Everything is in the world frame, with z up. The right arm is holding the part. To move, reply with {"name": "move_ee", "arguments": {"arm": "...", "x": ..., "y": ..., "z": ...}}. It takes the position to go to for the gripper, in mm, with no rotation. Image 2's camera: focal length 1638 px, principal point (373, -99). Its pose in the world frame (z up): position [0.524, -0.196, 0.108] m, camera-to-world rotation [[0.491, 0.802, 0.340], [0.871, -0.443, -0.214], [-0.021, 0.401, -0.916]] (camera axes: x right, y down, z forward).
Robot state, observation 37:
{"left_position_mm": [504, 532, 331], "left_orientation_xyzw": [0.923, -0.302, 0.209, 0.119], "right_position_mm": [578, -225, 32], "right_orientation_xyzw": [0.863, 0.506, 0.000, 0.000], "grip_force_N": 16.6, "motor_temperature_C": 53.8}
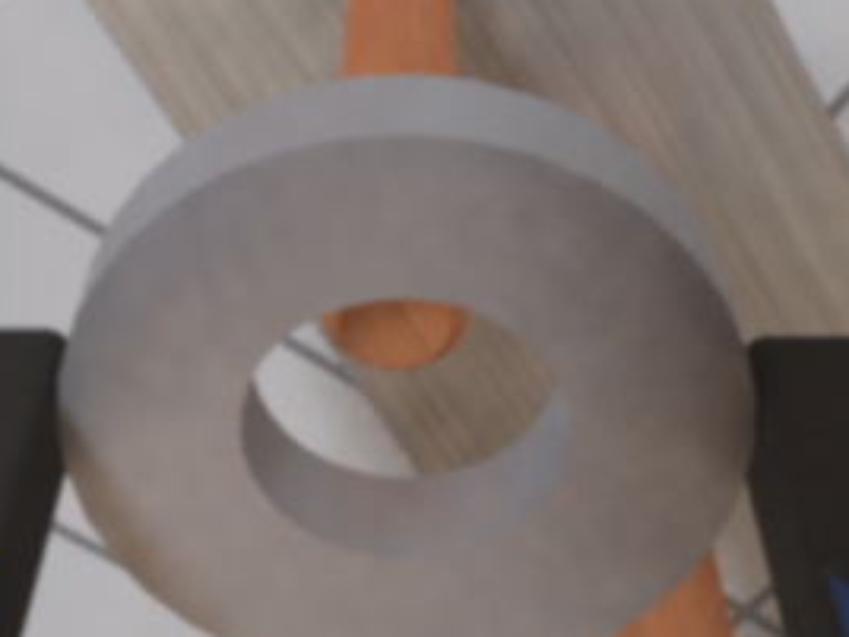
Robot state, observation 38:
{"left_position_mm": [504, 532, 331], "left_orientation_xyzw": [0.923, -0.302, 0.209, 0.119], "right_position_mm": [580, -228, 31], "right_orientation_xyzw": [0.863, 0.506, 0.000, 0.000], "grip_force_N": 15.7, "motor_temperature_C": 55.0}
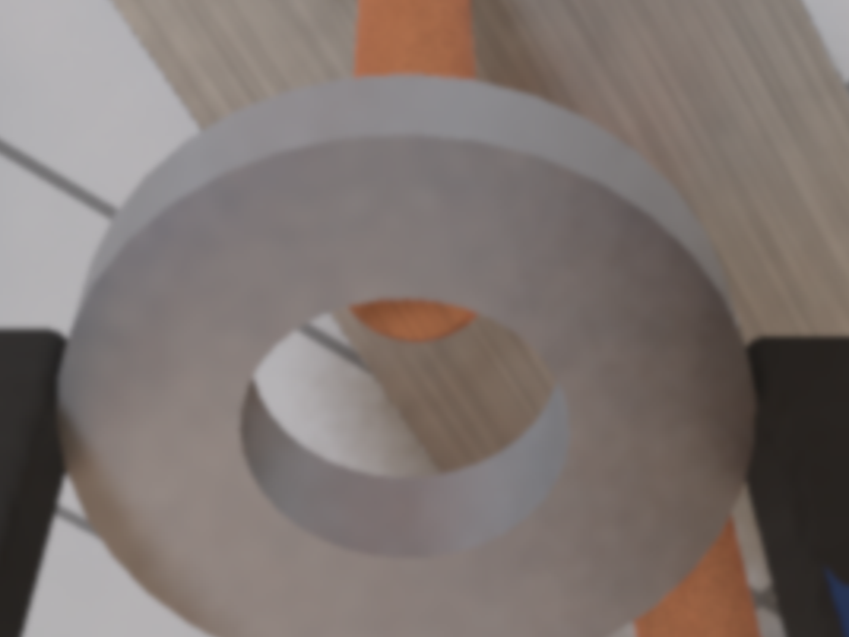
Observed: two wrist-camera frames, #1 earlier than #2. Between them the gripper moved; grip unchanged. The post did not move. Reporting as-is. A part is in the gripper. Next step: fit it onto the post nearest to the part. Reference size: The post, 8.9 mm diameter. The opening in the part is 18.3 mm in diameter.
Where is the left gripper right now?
[504, 532, 331]
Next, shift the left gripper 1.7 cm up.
{"name": "move_ee", "arguments": {"arm": "left", "x": 504, "y": 532, "z": 348}}
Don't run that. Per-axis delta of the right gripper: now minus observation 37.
[2, -3, -1]
